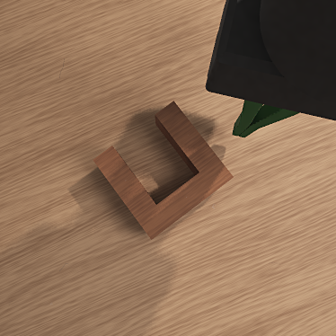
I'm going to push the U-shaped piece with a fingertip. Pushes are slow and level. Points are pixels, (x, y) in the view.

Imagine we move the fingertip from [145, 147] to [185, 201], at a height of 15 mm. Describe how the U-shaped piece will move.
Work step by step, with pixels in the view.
In the view, it goes mostly down.
The center of mass is at [167, 176].
The push's line passes through the center of mass.
Pushing down, through the center of mass, slides it with almost no turn.
Answer: It slides along with almost no turn.
